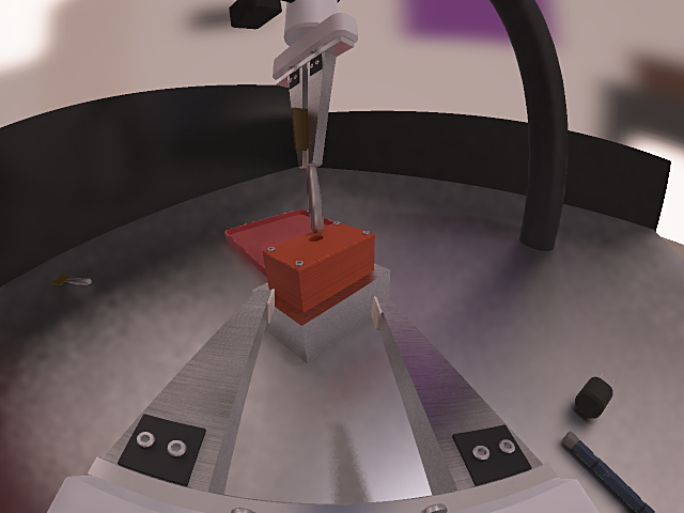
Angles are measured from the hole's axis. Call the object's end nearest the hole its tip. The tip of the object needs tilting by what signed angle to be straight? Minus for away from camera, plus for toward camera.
-17°

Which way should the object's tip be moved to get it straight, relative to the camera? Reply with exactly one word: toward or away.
away

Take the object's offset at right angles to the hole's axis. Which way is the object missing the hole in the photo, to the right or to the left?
It's missing it to the right.

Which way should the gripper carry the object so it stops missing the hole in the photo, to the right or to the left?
It should carry it to the left.

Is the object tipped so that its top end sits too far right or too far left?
left

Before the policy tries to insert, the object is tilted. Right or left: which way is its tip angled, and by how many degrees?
Right, 2 degrees

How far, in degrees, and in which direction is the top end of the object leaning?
2° to the left

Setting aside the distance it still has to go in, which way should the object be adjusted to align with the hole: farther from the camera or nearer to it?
Nearer

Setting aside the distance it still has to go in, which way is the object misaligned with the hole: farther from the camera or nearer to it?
Farther
